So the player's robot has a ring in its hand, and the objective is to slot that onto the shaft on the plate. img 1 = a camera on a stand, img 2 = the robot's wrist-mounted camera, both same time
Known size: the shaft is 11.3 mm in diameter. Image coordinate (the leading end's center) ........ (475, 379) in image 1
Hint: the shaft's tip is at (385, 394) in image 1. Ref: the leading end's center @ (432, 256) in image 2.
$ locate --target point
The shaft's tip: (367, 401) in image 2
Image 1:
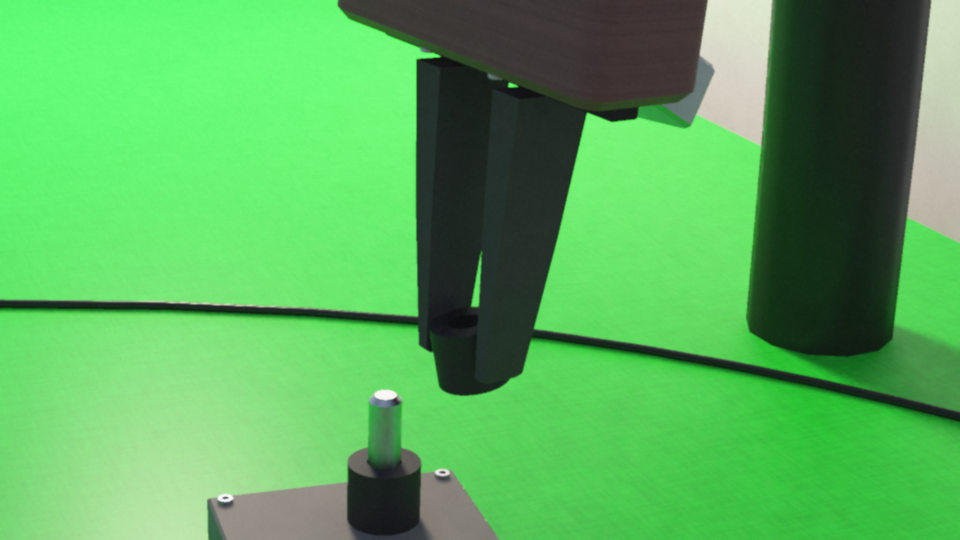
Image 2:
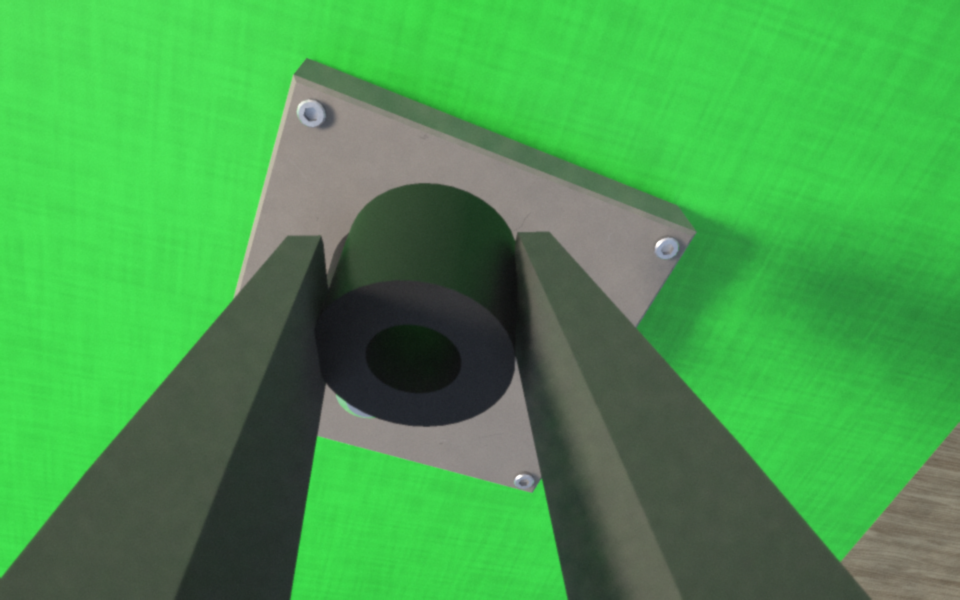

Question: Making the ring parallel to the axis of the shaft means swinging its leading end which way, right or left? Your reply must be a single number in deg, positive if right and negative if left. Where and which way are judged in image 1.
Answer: -10
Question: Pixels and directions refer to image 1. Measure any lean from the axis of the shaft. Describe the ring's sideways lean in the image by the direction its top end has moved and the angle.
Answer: Left, 10°
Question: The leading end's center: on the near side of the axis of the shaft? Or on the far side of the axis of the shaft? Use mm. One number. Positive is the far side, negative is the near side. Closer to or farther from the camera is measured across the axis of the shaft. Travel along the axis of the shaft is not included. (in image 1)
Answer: 9.2
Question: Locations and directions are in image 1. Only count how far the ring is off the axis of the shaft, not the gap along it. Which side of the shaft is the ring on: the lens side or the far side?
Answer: the far side
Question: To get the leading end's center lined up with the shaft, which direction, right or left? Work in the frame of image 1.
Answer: Left
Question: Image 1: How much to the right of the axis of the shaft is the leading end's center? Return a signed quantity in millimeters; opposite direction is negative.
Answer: 30.1
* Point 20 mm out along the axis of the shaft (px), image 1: (386, 339)
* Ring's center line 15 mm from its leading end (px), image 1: (468, 339)
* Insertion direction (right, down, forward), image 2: [-0.05, -0.52, 0.85]
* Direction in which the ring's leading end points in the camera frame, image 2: [0.06, -0.64, 0.76]
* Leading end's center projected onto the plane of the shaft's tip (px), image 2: (433, 249)
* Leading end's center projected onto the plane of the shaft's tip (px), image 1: (474, 386)
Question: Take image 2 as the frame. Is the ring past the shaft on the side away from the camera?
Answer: No
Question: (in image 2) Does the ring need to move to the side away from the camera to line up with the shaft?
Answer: Yes
